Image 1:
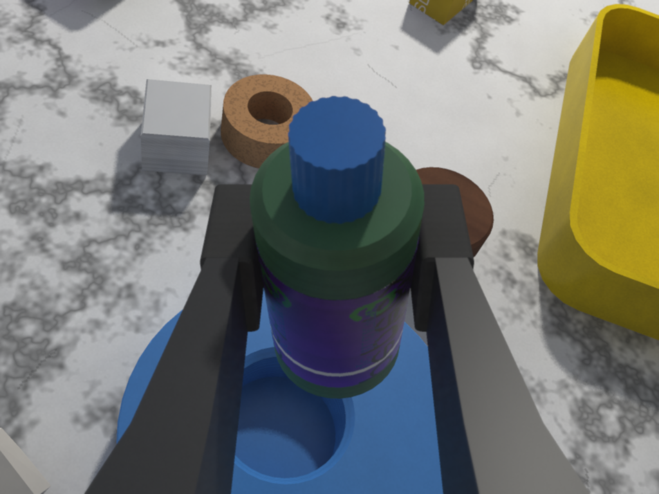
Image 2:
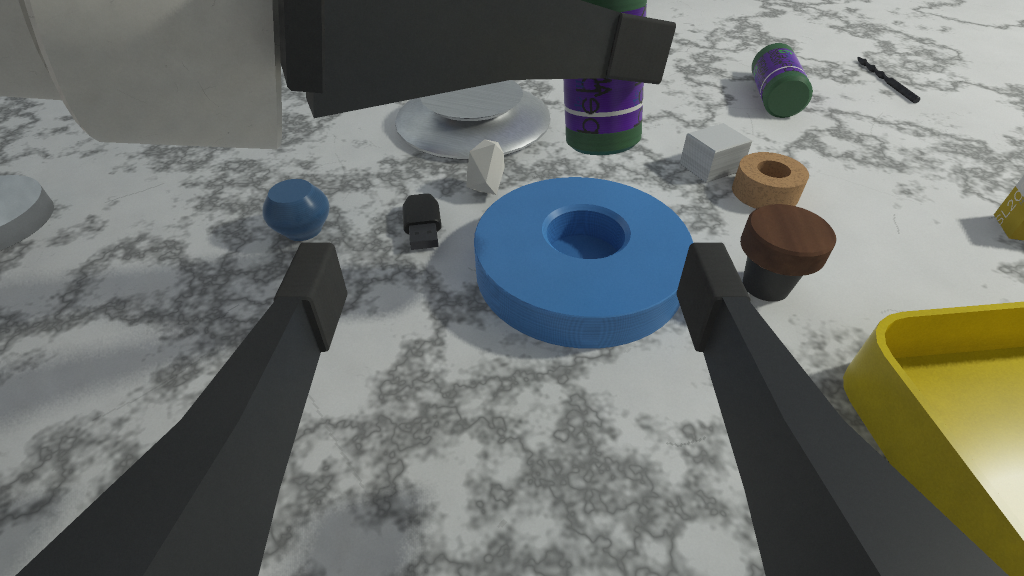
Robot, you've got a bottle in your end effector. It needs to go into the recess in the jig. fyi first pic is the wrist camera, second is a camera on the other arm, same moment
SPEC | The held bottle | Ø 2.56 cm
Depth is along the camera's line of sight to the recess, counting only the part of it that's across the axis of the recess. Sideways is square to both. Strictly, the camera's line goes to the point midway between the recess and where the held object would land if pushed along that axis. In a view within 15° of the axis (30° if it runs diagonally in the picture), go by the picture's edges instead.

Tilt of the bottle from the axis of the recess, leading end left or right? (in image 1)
Right
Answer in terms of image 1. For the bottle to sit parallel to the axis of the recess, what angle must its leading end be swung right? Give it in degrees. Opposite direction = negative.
-10.3
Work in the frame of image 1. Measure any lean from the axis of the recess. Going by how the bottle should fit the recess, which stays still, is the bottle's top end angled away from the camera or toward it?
The top end is angled 4.8 degrees toward the camera.
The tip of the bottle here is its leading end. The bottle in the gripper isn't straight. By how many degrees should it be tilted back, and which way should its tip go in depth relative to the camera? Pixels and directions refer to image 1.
4.8°, tip toward the camera
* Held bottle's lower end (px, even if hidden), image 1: x=337, y=342
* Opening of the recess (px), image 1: x=285, y=411
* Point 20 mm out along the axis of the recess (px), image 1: x=297, y=380
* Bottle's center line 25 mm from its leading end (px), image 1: x=337, y=282
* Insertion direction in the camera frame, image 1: [-0.20, 0.54, 0.82]
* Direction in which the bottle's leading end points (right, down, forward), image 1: [0.00, 0.54, 0.84]
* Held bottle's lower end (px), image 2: x=603, y=143
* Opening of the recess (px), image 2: x=586, y=229
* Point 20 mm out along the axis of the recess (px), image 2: x=590, y=188
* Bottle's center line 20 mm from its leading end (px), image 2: x=603, y=83
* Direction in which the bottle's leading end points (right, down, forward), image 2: [0.10, 0.82, 0.56]
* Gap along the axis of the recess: 41 mm
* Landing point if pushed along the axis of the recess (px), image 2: x=591, y=237
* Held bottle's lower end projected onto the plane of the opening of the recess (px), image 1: x=304, y=413
